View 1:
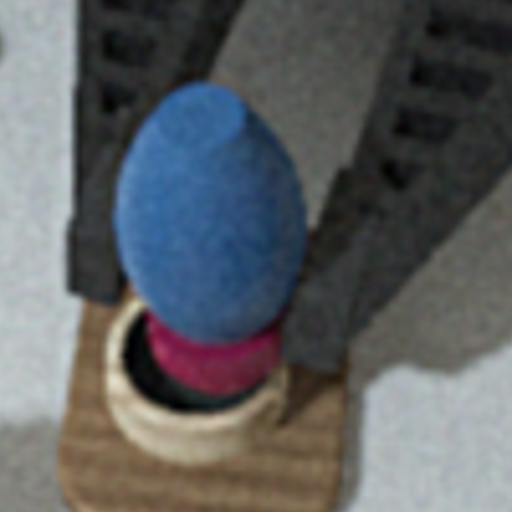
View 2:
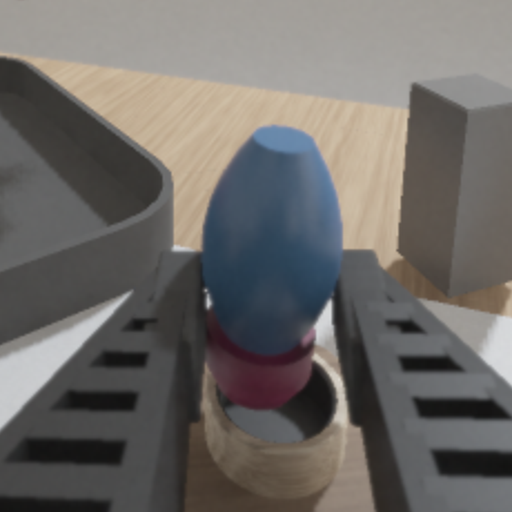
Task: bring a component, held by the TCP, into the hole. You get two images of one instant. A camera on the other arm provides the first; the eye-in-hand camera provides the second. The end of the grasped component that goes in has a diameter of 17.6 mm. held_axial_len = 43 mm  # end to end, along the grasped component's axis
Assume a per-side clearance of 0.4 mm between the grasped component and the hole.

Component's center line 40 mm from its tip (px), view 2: (281, 156)

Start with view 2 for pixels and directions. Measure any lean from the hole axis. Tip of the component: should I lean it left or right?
Right.
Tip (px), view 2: (253, 378)
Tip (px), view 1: (223, 352)
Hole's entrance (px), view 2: (275, 389)
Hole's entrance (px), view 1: (196, 351)
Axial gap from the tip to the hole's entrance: 1.7 mm
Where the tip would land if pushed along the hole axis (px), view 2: (253, 386)
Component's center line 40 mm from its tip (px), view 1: (202, 135)
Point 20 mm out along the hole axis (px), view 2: (280, 283)

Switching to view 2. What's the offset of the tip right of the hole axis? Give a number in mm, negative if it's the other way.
-3.6
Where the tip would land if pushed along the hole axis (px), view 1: (223, 359)
